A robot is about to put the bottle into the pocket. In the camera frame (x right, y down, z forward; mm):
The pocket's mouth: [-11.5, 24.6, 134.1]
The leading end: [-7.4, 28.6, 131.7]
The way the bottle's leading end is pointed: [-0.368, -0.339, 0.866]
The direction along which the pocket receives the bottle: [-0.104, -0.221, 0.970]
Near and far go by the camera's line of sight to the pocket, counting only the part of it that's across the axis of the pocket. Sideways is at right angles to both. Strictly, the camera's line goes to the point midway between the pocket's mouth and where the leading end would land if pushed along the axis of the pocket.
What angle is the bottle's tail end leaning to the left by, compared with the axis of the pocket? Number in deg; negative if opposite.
-15
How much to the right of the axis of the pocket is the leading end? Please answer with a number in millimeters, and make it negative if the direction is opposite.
3.5
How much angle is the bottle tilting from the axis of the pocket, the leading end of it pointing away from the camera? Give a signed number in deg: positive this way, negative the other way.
-9
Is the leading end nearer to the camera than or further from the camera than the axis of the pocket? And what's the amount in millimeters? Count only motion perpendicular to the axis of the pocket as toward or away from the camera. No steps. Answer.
3.7 mm further
